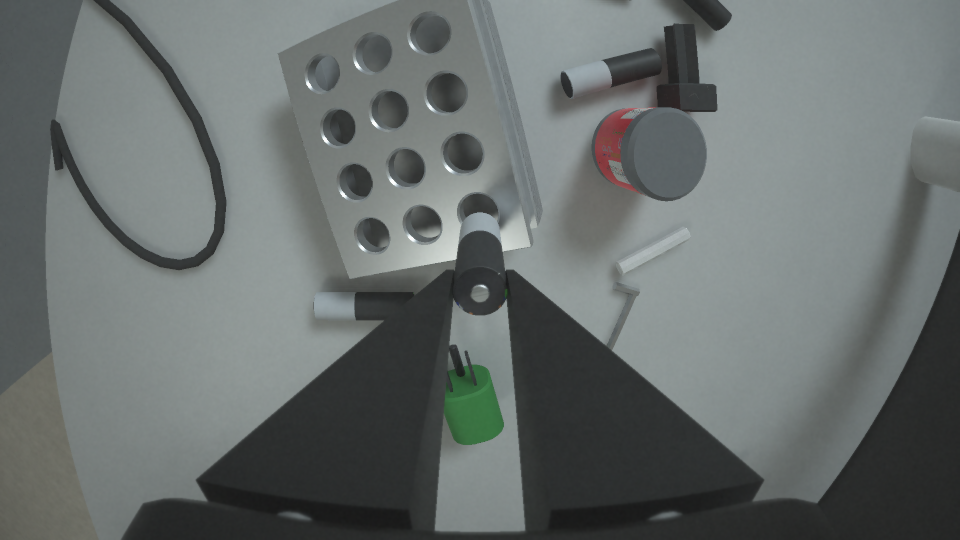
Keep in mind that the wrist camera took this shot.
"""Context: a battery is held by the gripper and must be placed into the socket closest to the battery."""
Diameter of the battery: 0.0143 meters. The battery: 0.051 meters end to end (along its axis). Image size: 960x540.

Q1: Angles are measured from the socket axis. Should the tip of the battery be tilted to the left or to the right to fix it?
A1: The tip should be tilted to the right.
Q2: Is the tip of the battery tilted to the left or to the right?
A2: The tip is tilted to the left.
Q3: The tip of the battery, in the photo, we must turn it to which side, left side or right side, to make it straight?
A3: right
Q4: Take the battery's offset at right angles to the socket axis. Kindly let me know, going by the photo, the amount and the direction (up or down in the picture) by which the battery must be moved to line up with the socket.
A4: Up, 4 mm
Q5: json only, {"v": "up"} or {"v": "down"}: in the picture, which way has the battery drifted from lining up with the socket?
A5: {"v": "down"}
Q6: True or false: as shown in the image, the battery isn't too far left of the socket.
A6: True
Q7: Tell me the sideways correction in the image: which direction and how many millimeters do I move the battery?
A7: Left, 2 mm
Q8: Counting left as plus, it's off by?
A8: -2 mm
